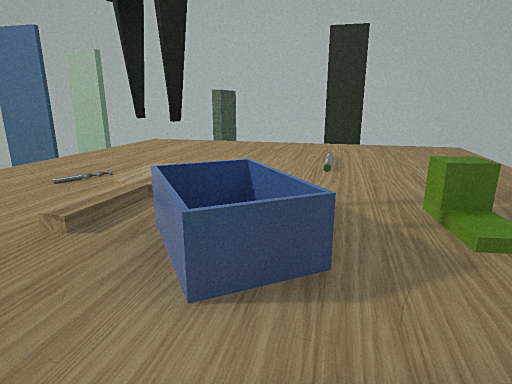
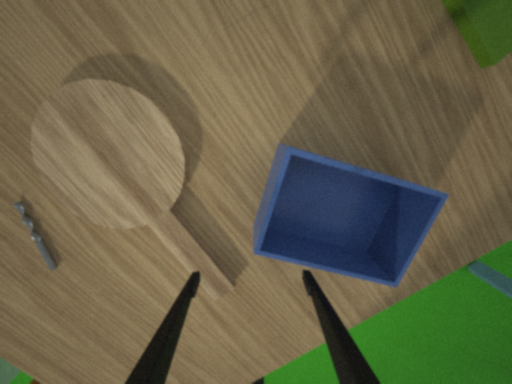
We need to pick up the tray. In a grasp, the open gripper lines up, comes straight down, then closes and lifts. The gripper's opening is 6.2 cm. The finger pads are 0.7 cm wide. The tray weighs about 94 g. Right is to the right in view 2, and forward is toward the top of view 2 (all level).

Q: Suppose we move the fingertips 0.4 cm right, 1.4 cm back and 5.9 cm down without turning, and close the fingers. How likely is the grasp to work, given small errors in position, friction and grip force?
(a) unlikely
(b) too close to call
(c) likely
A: a

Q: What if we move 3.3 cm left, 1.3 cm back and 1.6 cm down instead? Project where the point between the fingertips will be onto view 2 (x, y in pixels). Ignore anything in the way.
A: (204, 275)

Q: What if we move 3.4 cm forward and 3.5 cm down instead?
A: (251, 202)

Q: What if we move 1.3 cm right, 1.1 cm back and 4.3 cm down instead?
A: (267, 251)

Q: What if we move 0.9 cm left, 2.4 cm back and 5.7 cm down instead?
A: (241, 255)

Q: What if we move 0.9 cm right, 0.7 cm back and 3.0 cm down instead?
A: (263, 255)
